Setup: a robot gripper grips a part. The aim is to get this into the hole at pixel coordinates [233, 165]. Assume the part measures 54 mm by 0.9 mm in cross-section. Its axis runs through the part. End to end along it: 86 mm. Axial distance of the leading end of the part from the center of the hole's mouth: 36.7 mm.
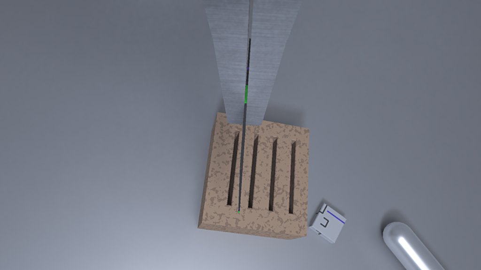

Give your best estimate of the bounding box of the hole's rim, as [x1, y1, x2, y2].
[227, 129, 239, 205]
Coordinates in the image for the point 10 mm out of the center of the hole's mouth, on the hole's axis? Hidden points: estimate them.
(236, 161)
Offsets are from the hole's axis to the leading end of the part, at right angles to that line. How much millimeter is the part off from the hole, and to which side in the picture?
2 mm to the left
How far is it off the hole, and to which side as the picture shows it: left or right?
2 mm to the left
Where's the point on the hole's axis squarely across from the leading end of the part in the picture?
(244, 149)
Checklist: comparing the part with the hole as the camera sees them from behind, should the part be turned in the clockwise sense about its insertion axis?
Yes
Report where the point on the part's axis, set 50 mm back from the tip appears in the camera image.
(243, 135)
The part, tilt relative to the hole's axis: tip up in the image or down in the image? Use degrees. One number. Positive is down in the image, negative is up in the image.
1
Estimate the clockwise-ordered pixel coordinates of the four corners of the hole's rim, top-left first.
(235, 129), (239, 130), (231, 205), (227, 204)
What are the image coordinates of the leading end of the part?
(242, 167)
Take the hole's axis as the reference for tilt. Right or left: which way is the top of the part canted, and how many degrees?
Left, 11 degrees
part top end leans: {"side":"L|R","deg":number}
{"side":"L","deg":11}
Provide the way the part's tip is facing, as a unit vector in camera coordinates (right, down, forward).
[-0.02, 0.39, 0.92]
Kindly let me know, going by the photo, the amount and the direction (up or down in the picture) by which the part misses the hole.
Down, 12 mm
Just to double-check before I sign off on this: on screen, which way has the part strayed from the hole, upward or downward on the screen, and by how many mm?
Downward, 12 mm
